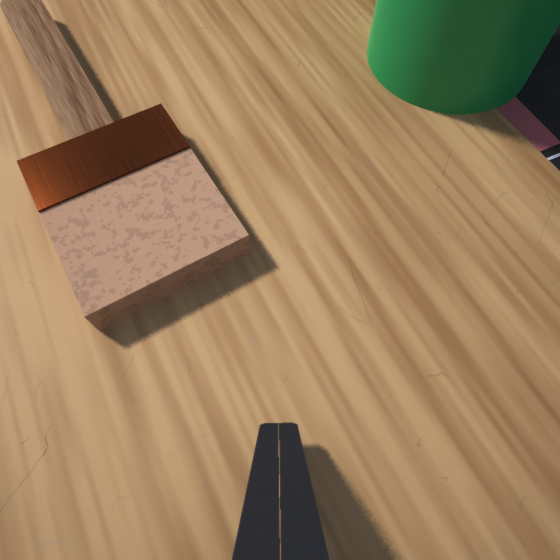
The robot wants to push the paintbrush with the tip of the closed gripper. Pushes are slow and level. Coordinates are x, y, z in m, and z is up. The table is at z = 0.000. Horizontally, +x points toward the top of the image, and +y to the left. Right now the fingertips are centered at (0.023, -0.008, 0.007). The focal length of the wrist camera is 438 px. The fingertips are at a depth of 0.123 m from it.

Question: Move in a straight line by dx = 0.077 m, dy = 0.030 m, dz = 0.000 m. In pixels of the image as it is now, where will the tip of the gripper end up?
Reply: (195, 205)

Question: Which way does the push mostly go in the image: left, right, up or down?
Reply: up

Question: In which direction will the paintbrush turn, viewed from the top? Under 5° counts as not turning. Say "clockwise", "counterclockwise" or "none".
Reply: counterclockwise
